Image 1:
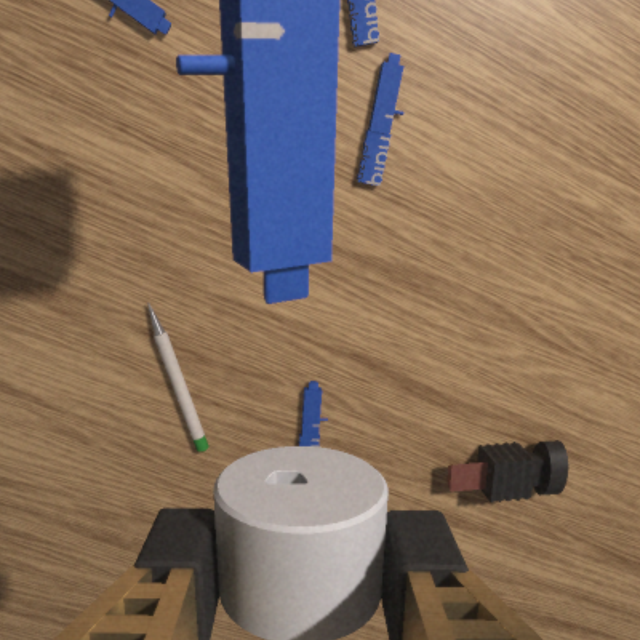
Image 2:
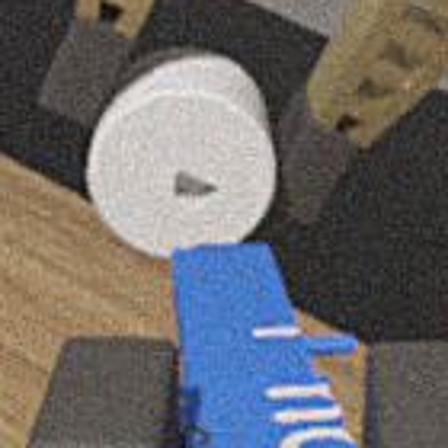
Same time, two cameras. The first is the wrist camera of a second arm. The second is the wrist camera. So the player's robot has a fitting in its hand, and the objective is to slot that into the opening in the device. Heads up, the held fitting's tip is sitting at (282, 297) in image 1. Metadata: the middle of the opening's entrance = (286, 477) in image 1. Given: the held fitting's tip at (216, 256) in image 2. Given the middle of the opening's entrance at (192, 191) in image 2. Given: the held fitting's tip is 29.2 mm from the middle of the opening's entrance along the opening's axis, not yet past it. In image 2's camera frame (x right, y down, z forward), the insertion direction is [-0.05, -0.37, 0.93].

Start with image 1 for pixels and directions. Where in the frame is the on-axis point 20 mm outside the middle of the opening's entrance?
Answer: (286, 353)
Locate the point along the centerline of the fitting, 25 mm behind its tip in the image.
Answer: (279, 75)
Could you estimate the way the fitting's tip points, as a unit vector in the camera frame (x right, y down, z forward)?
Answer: [0.01, 0.87, 0.49]
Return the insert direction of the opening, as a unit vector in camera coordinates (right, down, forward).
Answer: [0.00, 0.94, 0.35]
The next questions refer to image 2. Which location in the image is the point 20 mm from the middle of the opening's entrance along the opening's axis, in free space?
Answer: (192, 257)
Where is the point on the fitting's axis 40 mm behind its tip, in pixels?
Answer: (256, 420)
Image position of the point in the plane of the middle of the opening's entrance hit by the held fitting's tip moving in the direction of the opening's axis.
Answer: (212, 159)
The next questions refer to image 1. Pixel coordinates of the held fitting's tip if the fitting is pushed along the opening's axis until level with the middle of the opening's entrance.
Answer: (283, 495)
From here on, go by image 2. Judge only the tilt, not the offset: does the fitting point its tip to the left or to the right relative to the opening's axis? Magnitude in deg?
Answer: Left, 3.9°
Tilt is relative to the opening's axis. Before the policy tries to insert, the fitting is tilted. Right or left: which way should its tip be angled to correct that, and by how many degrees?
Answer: Right, 3.9 degrees
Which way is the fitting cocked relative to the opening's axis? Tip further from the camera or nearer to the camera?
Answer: Further
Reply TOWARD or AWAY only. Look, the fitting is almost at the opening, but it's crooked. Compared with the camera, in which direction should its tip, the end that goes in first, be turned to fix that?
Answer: TOWARD
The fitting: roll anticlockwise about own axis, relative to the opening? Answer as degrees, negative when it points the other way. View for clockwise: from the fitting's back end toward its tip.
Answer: 26.6
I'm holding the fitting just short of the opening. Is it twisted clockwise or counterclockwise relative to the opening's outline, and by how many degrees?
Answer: Counterclockwise, 26.6 degrees.
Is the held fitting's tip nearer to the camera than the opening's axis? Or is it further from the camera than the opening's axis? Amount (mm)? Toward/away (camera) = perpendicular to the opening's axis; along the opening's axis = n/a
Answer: Nearer, 5.0 mm
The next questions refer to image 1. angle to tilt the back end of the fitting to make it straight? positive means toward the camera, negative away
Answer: -8.7°
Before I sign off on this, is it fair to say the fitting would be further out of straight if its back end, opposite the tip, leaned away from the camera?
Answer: No
